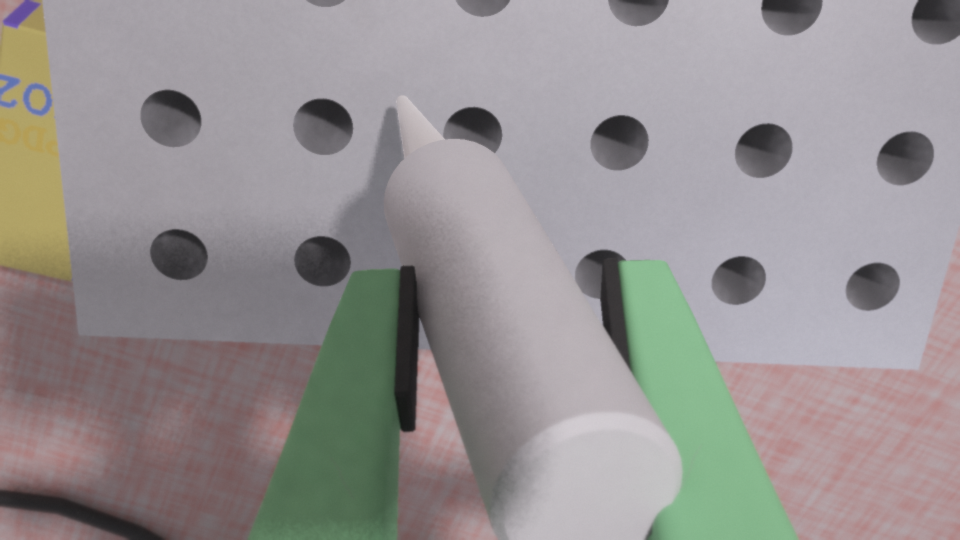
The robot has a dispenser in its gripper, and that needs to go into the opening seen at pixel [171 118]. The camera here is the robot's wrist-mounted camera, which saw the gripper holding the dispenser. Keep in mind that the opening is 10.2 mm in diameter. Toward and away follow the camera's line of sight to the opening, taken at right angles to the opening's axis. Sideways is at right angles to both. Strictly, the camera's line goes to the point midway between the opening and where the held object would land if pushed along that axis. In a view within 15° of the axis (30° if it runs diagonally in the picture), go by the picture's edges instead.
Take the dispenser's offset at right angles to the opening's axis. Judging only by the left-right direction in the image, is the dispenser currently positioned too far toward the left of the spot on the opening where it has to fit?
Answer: No
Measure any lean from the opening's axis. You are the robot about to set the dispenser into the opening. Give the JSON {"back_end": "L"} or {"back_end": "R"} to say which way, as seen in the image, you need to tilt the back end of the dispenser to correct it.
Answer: {"back_end": "L"}
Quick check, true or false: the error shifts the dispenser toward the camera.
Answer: True
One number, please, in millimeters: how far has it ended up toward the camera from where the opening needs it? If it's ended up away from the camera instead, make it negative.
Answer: +21.9 mm
